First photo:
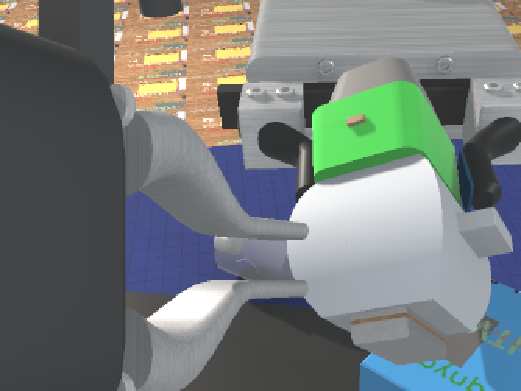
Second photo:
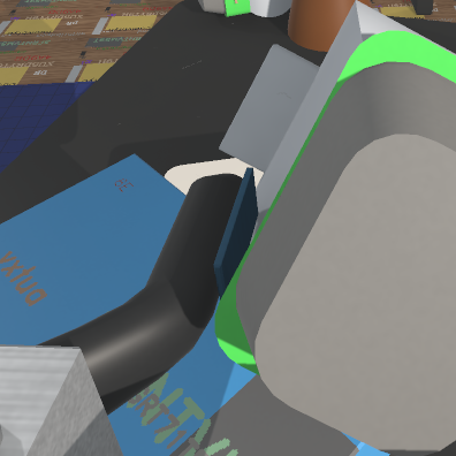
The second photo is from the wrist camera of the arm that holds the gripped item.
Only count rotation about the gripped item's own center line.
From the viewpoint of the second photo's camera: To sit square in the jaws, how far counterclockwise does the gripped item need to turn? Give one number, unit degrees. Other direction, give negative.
26.3
